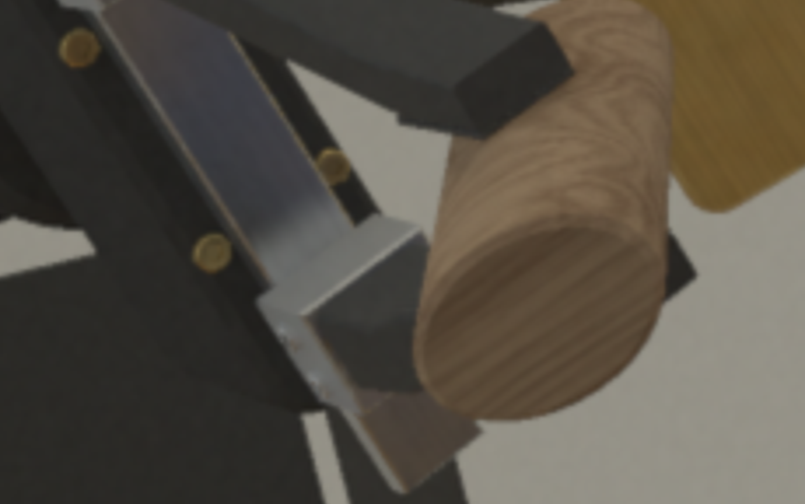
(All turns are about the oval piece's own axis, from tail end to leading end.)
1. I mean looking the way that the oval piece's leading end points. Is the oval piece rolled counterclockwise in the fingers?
No
